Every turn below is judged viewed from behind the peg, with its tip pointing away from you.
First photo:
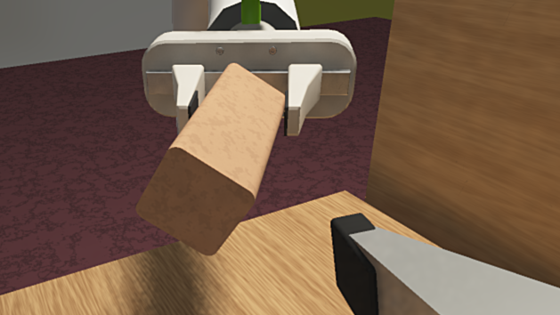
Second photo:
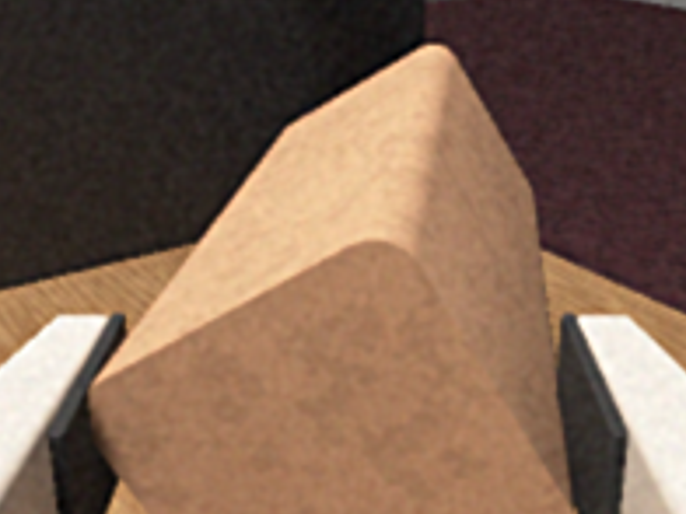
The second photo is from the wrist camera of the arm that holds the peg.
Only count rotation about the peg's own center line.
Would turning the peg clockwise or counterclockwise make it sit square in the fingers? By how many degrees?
31.6° clockwise
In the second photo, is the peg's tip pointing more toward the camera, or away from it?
away
